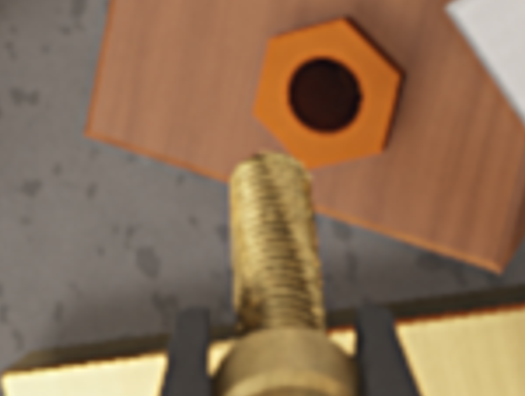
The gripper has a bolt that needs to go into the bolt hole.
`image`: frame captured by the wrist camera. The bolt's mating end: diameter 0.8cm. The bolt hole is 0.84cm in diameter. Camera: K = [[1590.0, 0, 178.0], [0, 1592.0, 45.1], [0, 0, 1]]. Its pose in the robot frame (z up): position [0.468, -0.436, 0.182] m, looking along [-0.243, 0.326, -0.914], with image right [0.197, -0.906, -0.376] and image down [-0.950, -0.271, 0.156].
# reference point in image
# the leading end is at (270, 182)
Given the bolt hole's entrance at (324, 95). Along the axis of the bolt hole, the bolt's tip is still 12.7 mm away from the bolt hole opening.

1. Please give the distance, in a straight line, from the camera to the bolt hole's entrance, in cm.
16.7 cm
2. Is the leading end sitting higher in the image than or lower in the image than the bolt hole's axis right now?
Lower
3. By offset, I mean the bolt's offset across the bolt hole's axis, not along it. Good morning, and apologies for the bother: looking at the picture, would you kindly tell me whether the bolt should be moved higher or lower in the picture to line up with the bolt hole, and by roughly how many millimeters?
Higher, by 6 mm
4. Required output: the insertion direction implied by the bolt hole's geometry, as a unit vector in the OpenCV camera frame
[0.38, -0.16, 0.91]
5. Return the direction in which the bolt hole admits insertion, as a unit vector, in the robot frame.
[0.00, 0.00, -1.00]
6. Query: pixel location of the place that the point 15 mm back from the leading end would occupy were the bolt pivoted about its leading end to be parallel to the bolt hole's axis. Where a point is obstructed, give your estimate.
(216, 221)
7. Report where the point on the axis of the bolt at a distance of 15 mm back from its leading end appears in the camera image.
(277, 282)
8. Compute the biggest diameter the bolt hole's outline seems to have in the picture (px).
81
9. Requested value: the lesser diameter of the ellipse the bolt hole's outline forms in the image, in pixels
75
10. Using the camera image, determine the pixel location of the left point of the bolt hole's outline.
(286, 92)
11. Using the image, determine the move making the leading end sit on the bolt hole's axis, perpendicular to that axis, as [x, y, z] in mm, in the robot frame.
[6.6, -0.1, 0.0]
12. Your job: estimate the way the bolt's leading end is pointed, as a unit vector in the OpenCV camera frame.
[0.00, -0.53, 0.85]
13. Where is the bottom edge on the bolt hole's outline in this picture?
(323, 134)
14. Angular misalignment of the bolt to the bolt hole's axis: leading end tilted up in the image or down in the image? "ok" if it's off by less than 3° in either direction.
Up
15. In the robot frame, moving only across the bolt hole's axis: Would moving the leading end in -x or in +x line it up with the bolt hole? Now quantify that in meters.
0.007 m +x
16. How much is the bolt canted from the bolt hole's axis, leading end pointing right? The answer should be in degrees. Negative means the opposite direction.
-20.1
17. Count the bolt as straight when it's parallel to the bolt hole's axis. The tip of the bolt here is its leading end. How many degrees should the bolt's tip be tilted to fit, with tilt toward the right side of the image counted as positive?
20.1°
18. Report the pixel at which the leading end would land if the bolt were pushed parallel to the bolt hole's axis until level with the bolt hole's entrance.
(309, 154)
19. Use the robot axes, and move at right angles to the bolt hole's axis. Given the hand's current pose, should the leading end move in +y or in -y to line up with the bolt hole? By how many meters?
0.000 m
